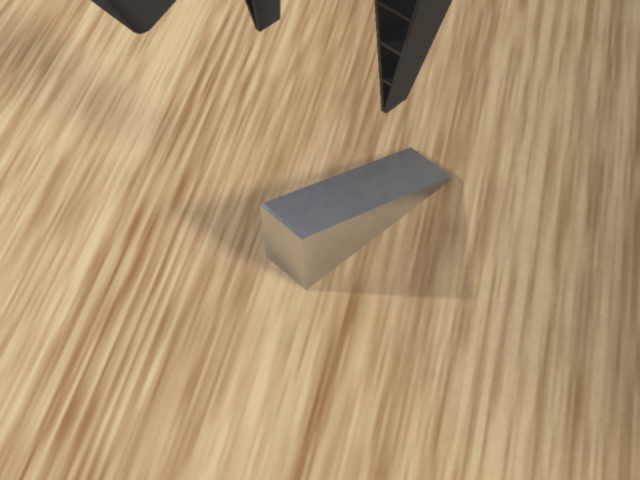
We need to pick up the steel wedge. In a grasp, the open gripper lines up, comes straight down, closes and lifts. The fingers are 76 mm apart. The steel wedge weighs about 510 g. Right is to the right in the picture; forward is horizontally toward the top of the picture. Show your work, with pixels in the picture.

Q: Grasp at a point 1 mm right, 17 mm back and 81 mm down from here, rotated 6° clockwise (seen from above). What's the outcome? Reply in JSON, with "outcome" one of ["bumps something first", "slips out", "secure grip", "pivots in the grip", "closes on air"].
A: Open fingertips: (289, 168) and (386, 257)
Their height above the table: 16 mm
Way in: clear.
The fingers overlap it by 13 mm from their tips.
Width at the pads: 30 mm
Once gripped, the pads press on it head-on.
Weight: about 510 g
Center of mass: (339, 215), 2 mm horizontally from the middle of where it's gripped
The pads can hold that.
Answer: {"outcome": "secure grip"}
